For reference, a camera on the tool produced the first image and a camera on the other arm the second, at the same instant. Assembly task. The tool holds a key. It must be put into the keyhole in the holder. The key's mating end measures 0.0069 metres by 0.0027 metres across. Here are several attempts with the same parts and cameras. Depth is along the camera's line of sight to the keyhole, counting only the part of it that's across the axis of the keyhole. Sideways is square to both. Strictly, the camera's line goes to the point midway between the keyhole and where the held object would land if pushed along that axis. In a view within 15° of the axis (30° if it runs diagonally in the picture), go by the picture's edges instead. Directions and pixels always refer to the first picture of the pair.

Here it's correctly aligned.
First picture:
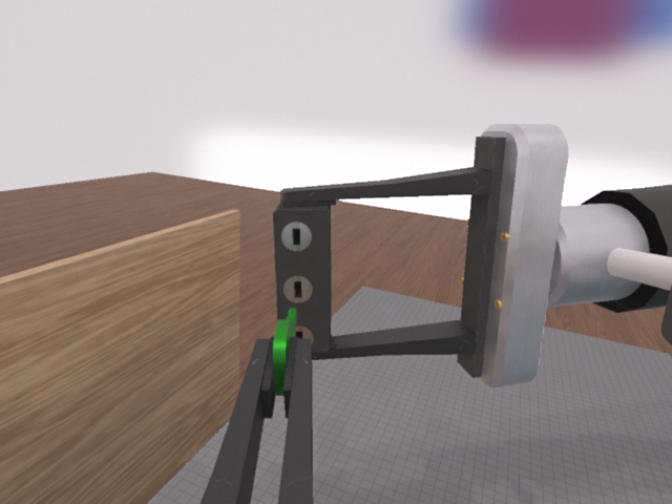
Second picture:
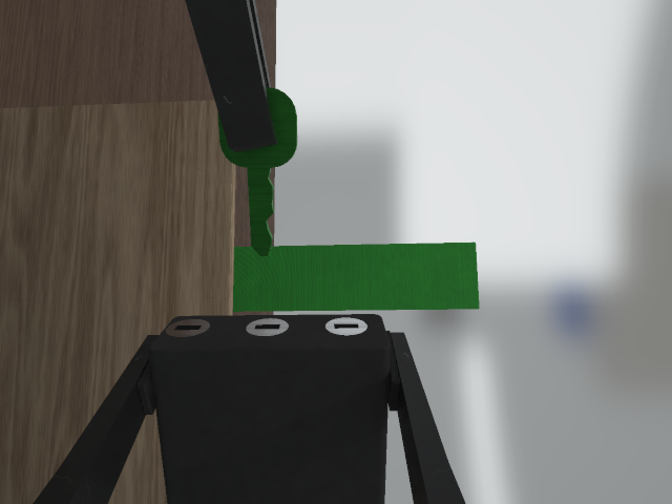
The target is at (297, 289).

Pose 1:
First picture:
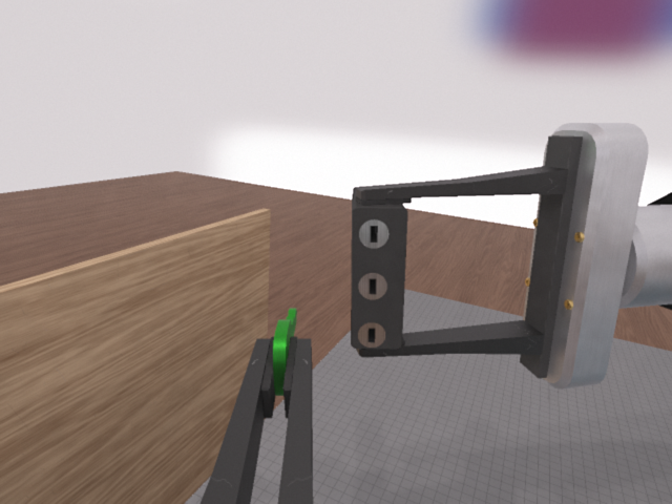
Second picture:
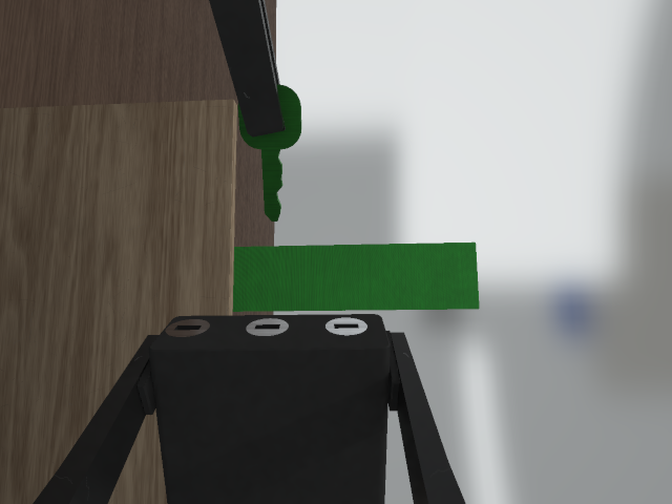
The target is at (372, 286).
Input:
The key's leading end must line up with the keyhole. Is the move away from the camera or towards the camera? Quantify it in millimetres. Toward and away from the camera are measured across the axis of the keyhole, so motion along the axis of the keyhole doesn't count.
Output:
Towards, 3.4 mm
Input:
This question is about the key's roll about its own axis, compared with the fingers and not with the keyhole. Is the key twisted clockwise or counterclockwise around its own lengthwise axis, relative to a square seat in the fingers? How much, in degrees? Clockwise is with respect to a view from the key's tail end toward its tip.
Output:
0.0 degrees
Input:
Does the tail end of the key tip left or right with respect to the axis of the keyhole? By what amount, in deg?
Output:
Right, 2.5 degrees
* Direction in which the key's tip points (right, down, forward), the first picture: [-0.01, -0.28, 0.96]

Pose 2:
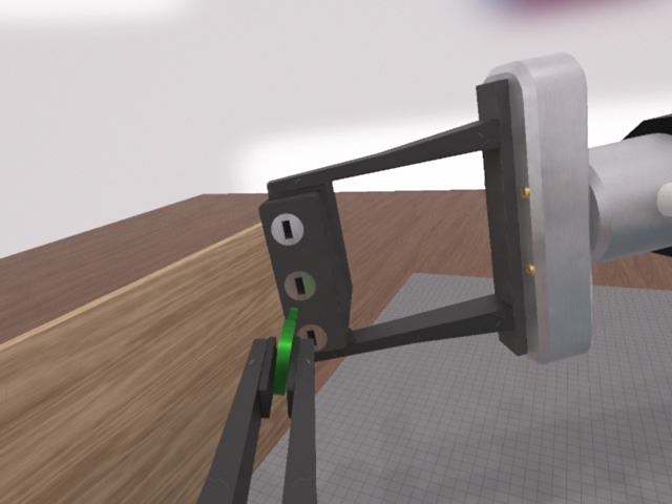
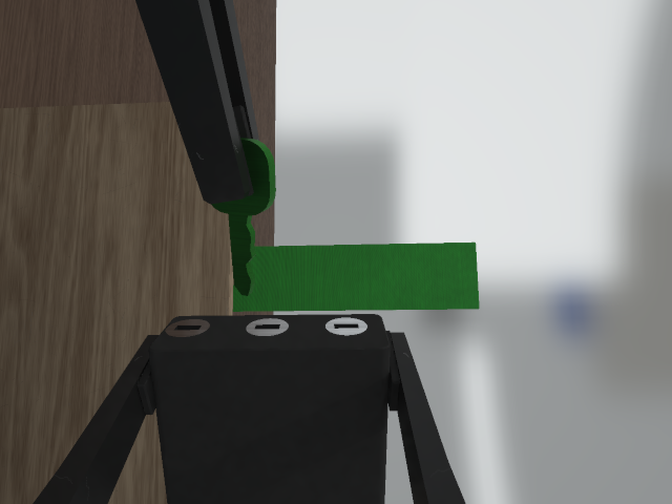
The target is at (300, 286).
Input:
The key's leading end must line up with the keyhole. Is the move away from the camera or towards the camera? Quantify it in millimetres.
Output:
Towards, 6.4 mm
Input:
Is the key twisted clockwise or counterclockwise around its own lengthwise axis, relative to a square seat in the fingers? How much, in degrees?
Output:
Clockwise, 8.8 degrees
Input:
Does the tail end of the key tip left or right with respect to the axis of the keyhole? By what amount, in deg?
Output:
Right, 3.8 degrees
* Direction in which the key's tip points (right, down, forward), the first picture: [-0.01, -0.28, 0.96]

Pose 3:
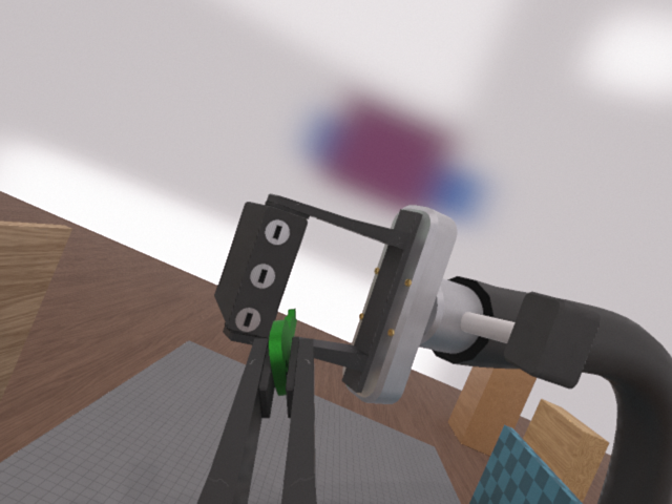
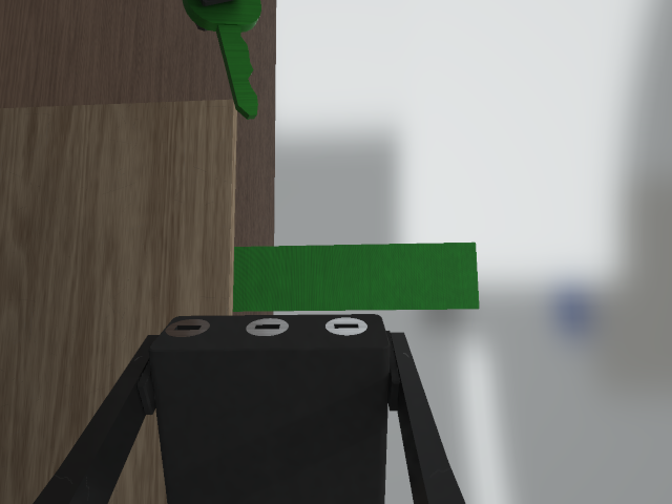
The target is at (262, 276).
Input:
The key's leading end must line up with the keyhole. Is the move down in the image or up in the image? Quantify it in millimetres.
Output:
Up, 1.6 mm
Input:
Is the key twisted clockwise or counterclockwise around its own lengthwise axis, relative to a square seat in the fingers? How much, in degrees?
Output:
Counterclockwise, 7.3 degrees
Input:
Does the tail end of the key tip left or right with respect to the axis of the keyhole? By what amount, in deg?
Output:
Left, 20.4 degrees
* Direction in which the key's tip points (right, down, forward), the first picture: [-0.01, -0.28, 0.96]
